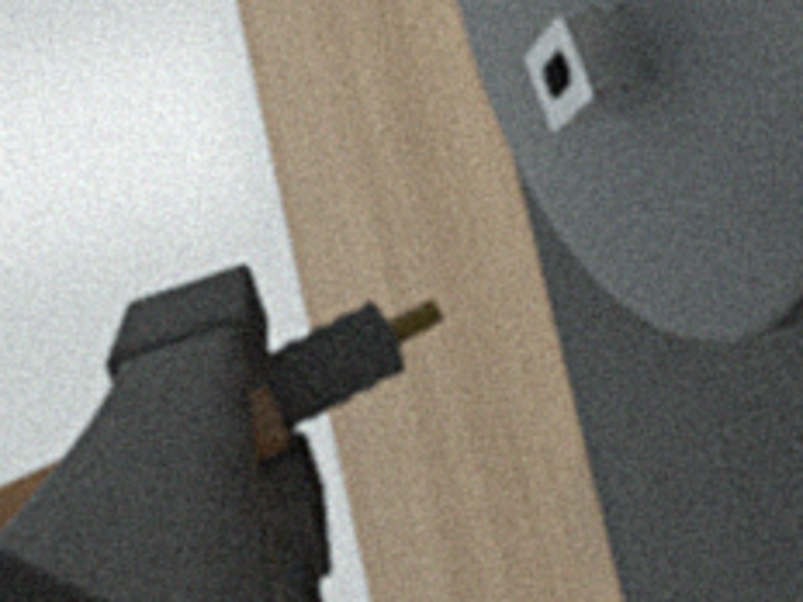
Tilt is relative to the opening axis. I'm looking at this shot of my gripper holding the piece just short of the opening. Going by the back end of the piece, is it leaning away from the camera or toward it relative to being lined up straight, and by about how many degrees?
Toward the camera, 7°
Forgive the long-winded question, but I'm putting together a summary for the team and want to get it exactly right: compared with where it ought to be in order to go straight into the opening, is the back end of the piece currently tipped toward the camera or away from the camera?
Toward
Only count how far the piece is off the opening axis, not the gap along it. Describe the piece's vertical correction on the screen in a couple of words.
Move it up
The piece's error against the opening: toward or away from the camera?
Away
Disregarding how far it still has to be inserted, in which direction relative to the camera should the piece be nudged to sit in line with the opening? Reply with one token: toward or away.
toward
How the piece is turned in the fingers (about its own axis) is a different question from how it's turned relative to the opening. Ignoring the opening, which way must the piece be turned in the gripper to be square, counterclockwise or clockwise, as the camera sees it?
It must be turned clockwise in the gripper.
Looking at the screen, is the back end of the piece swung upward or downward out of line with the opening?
downward
